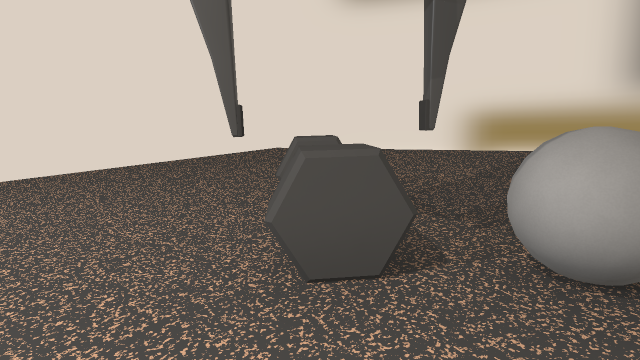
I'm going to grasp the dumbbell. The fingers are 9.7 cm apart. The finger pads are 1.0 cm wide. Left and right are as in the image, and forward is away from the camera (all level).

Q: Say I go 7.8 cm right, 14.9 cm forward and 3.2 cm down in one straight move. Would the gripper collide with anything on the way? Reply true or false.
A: true
